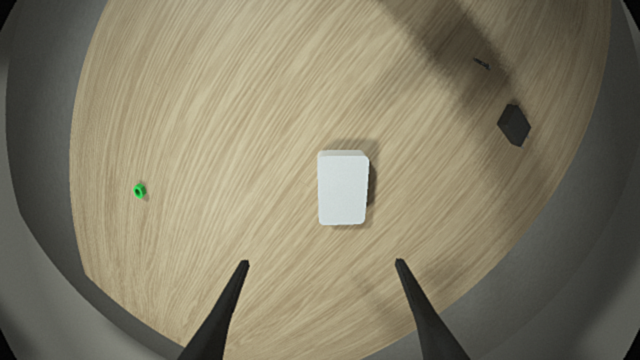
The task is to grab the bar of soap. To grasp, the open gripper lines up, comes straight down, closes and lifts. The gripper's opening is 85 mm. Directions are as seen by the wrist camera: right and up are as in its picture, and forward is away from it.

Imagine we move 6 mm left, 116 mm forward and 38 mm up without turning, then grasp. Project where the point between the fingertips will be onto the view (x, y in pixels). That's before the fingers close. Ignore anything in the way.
[315, 189]

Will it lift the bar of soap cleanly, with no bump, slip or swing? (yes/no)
no
